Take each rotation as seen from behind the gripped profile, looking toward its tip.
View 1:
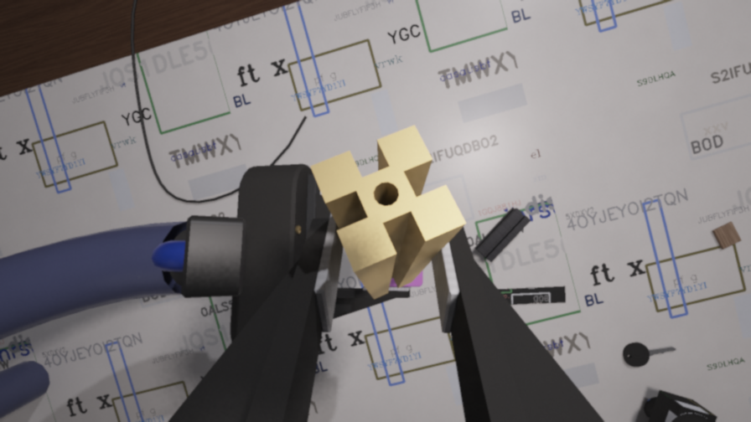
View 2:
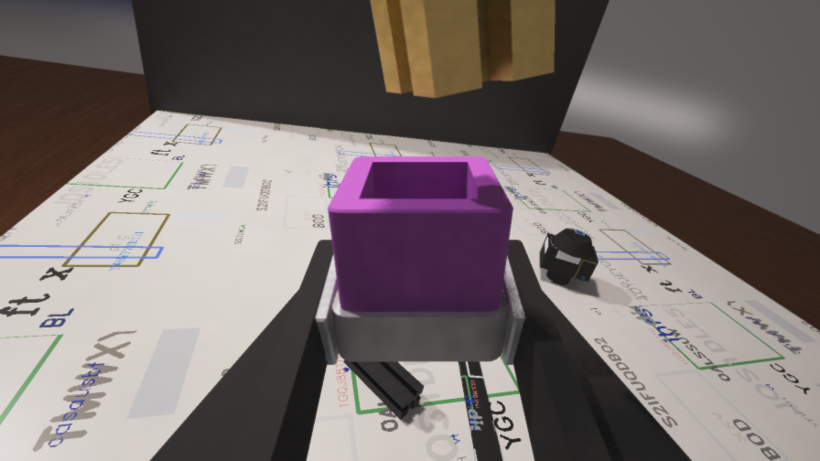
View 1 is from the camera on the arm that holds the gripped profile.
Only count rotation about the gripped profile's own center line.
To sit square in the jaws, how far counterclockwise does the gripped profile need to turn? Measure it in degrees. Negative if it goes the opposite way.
-24

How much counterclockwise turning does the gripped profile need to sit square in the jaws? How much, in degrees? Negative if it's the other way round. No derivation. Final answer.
-24

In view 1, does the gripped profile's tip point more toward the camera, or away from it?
away
